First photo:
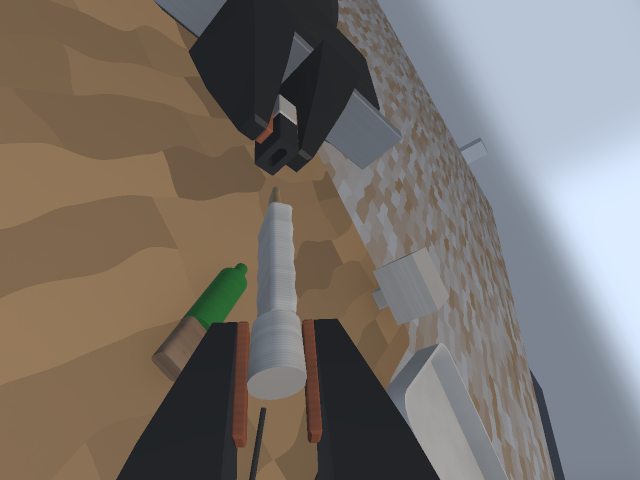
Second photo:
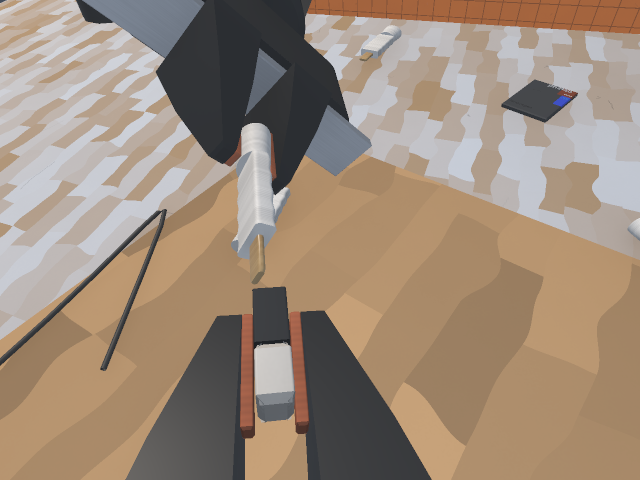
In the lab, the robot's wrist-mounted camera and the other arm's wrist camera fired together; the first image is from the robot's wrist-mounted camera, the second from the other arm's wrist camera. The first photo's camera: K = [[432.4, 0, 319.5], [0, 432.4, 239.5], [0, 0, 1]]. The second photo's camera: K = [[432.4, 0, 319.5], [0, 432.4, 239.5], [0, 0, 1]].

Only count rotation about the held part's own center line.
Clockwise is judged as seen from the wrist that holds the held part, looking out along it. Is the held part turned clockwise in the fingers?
Yes
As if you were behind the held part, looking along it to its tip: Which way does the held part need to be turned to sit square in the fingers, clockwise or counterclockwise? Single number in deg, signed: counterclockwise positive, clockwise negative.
+15.9
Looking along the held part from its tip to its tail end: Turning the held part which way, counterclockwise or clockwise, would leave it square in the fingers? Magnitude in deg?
Clockwise, 15.9 degrees
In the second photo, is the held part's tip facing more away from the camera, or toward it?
Toward
